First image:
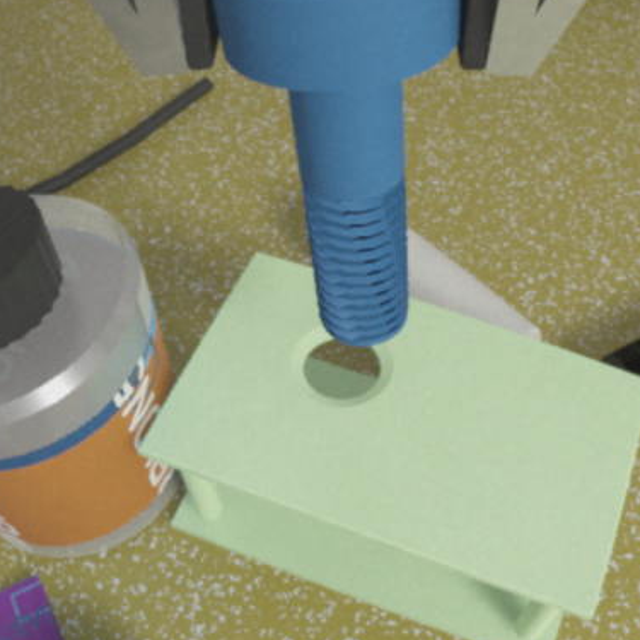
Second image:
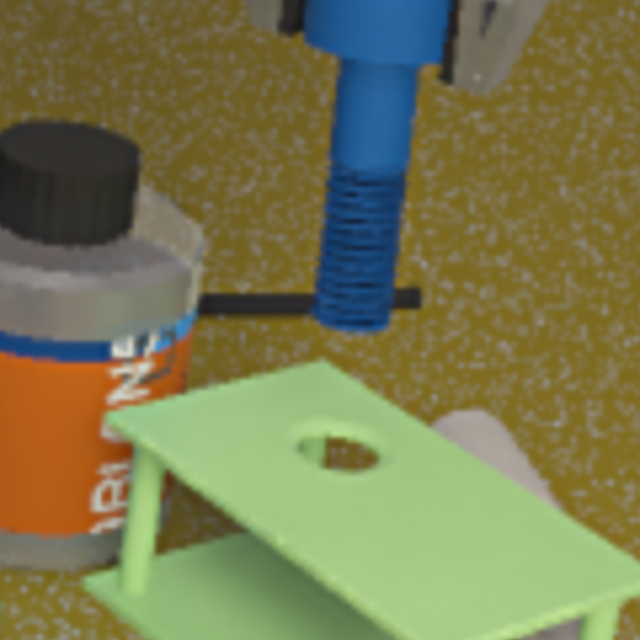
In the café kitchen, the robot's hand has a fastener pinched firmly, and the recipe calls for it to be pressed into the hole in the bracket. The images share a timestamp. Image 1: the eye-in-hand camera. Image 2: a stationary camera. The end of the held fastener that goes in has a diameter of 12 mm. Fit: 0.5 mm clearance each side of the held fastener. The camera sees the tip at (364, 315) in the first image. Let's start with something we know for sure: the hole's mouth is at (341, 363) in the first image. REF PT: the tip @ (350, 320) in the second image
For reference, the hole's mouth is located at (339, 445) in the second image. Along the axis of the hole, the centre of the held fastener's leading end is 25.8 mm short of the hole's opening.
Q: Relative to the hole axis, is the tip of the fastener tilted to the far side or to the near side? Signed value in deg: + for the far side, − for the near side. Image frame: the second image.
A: -5
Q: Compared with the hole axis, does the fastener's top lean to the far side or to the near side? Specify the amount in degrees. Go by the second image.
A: 5° to the far side
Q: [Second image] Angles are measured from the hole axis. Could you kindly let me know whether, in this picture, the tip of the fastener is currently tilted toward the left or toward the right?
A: The tip is tilted toward the right.
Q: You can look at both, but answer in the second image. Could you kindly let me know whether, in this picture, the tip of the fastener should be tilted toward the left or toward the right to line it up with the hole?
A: The tip should be tilted toward the left.
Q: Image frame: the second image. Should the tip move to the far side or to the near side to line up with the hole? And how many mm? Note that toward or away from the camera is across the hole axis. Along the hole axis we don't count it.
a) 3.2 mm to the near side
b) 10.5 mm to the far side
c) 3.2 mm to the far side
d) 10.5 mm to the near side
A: b
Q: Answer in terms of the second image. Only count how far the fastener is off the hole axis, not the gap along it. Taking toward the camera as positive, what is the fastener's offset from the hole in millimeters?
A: 10.5 mm
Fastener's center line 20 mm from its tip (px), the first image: (354, 198)
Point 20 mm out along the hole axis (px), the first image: (341, 284)
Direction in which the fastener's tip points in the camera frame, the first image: [0.07, 0.49, 0.87]
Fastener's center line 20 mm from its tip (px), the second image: (365, 189)
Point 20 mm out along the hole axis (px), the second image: (358, 327)
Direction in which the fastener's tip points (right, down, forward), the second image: [-0.09, 0.97, 0.22]
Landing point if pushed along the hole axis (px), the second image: (326, 476)
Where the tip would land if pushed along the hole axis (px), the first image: (360, 416)
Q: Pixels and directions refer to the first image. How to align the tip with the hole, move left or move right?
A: Left
